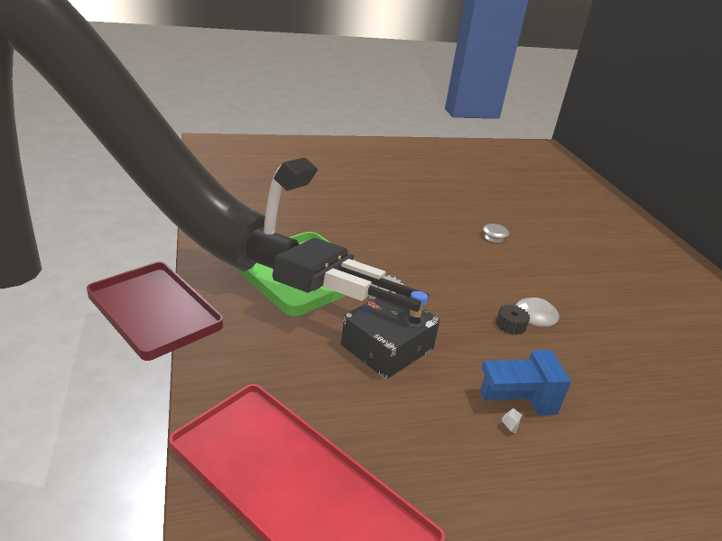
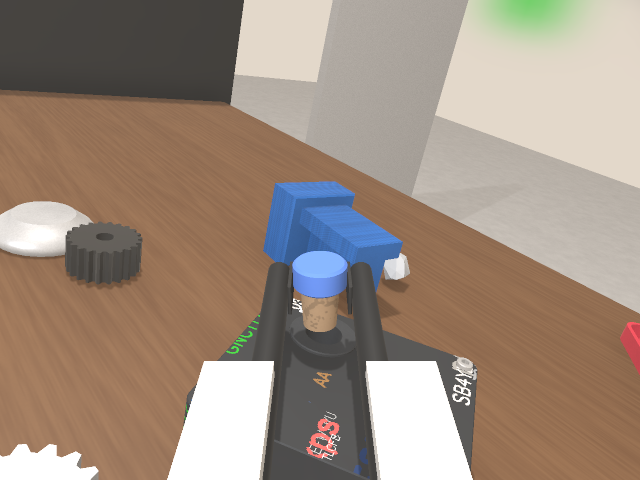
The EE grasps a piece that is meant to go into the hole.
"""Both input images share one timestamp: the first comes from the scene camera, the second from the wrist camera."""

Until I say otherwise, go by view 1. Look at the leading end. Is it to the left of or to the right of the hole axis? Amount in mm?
left, 0.7 mm
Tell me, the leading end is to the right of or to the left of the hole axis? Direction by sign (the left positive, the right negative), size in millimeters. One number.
0.7
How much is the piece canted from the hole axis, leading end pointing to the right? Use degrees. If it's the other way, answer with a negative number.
-1.7
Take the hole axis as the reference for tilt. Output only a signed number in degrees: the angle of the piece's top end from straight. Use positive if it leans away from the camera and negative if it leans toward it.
11.5
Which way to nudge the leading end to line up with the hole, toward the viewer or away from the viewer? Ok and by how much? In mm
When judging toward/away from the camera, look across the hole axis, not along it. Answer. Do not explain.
toward, 3.0 mm
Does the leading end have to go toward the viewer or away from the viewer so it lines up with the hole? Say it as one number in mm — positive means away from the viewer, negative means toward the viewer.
-3.0
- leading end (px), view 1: (415, 314)
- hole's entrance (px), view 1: (414, 320)
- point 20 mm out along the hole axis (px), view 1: (417, 306)
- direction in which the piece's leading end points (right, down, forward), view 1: [-0.17, 0.91, 0.38]
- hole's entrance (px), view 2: (323, 332)
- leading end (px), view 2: (319, 322)
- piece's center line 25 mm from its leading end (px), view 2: (319, 264)
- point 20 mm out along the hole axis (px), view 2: (334, 288)
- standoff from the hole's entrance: 5.4 mm
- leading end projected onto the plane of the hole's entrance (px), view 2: (317, 333)
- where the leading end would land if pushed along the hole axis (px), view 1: (414, 318)
